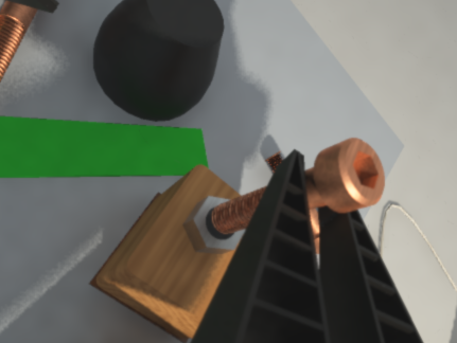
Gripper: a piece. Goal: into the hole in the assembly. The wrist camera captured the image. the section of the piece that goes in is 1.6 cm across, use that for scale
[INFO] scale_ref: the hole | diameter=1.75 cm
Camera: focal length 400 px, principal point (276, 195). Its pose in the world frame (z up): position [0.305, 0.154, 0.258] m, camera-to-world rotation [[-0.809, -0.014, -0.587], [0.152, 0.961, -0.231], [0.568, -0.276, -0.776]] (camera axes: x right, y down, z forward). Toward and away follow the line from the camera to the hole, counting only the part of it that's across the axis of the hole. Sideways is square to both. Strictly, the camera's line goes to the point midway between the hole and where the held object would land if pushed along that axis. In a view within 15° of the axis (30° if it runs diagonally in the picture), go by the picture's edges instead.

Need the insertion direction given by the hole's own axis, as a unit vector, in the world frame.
[0.00, 0.00, -1.00]
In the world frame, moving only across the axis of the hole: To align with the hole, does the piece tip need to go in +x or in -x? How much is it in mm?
1 mm +x
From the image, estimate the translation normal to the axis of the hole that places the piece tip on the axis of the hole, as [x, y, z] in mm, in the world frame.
[1.3, 1.7, 0.0]
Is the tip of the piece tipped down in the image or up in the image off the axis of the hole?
Up
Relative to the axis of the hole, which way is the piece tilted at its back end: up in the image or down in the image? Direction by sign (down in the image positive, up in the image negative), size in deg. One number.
4
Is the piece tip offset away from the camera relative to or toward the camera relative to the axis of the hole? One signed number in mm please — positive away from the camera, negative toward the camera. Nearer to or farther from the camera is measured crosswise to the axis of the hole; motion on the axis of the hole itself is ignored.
2
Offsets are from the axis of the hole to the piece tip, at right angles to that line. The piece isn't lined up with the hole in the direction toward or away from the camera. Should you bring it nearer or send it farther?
Nearer
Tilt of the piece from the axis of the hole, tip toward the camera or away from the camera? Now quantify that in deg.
4° toward
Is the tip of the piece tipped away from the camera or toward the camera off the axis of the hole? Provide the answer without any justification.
Toward
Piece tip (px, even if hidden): (224, 219)
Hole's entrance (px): (221, 222)
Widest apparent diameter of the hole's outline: 35 px
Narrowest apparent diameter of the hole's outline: 30 px
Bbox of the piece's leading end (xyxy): [211, 205, 235, 233]
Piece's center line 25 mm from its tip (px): (254, 208)
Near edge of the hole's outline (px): (207, 229)
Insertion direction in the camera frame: [-0.57, 0.28, 0.78]
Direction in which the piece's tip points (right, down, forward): [-0.65, 0.23, 0.72]
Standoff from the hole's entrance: 1 mm
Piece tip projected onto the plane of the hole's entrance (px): (223, 219)
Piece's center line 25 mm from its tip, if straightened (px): (249, 206)
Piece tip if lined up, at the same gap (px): (222, 222)
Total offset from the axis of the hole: 2 mm
